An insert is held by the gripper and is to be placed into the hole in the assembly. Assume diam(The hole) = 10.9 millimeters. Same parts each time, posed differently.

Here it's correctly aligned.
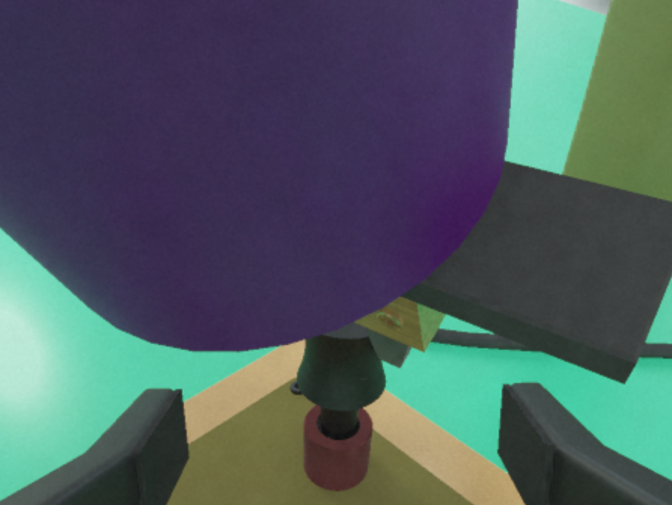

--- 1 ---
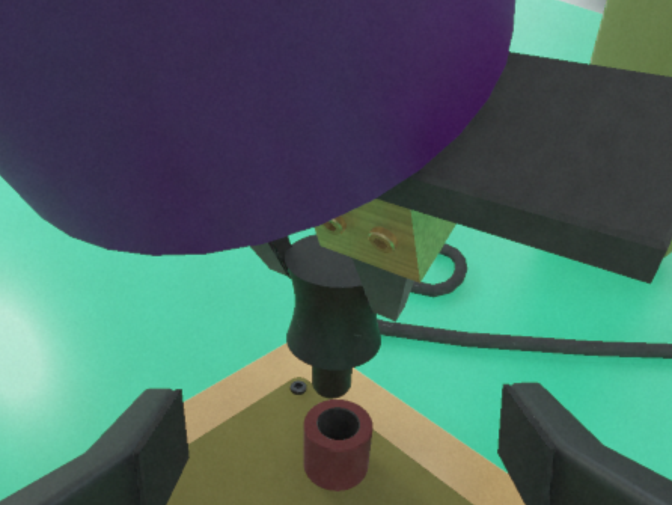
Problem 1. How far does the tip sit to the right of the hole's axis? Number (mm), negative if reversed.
-2

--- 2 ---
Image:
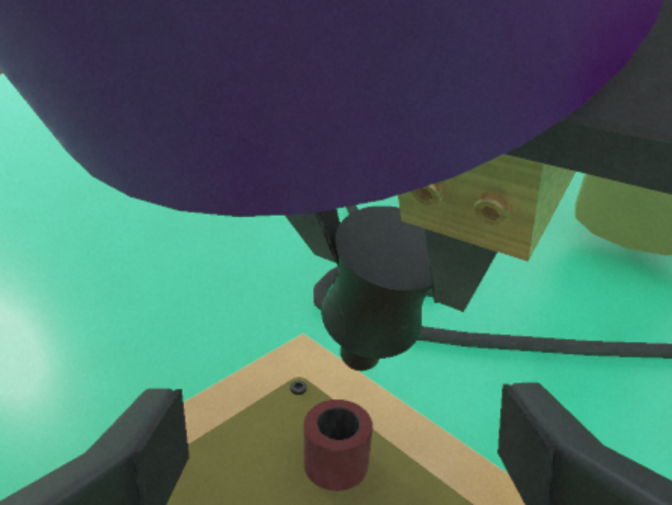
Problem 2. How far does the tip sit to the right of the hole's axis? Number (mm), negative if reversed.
4

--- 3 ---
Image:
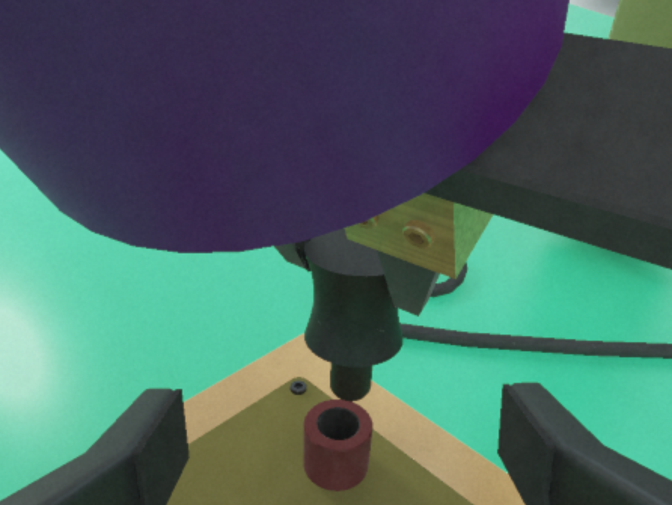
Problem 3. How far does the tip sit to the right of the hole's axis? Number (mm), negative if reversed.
2

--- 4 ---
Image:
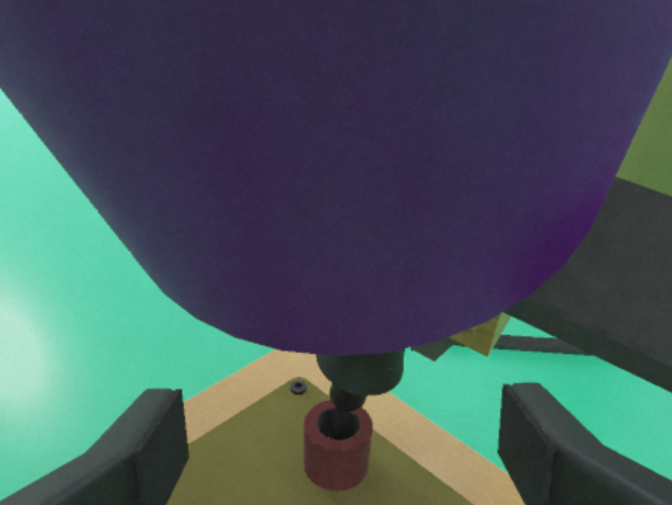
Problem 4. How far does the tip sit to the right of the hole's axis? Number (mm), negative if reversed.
2

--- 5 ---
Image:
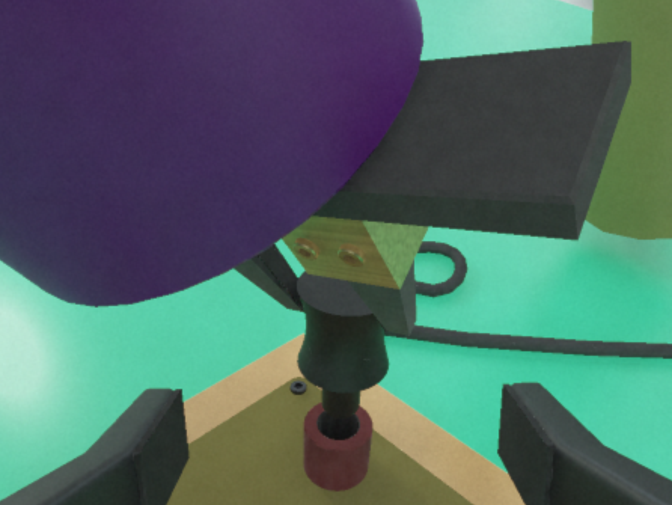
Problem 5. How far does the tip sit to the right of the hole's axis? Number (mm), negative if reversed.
0

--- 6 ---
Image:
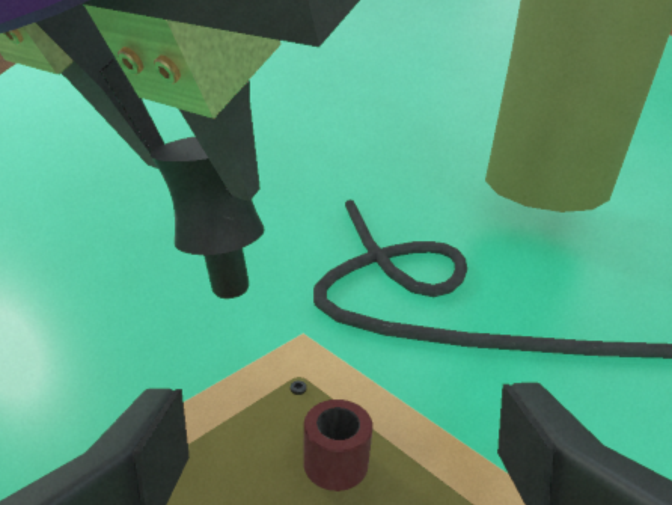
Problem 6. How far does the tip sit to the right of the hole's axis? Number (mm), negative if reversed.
-27
